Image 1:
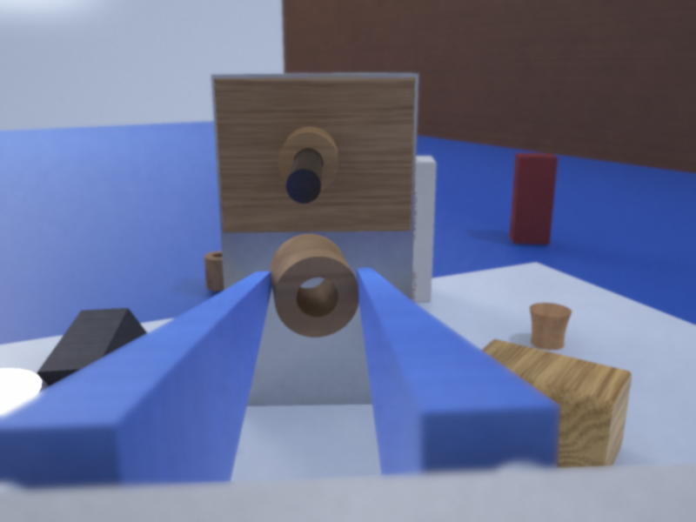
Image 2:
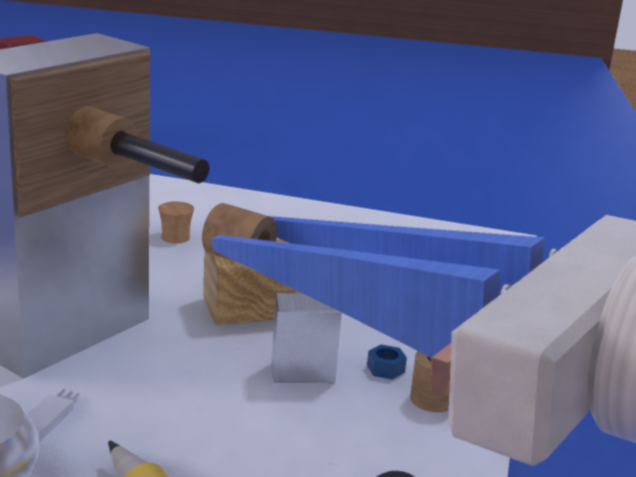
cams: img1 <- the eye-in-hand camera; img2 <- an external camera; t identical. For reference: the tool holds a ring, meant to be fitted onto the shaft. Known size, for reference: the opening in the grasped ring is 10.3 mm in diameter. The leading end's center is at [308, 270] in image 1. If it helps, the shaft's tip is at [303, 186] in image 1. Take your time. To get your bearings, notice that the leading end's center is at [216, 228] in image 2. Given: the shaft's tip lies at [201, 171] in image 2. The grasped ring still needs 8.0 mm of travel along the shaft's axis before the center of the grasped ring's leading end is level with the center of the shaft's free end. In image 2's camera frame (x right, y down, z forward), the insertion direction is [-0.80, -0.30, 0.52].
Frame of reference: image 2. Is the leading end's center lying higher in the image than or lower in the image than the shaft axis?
Lower
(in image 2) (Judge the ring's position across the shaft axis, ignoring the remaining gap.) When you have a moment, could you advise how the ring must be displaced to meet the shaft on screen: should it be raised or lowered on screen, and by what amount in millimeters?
Raised, 19 mm
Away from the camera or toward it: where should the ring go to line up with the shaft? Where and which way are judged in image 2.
Toward it
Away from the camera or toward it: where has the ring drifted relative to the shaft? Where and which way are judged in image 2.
Away from it
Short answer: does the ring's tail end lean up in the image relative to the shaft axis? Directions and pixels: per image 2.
Yes
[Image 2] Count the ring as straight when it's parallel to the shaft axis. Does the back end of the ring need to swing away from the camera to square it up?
No
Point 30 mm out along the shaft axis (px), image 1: [298, 209]
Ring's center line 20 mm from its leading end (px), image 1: [316, 295]
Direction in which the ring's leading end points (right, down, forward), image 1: [-0.16, -0.29, 0.94]
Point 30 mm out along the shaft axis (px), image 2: [260, 192]
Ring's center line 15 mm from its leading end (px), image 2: [248, 238]
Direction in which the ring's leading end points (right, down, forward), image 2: [-0.87, -0.26, 0.42]
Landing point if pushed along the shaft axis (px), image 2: [201, 222]
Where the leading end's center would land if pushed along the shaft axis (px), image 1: [309, 261]
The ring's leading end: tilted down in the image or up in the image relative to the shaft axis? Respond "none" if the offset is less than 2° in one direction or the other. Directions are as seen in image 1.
none
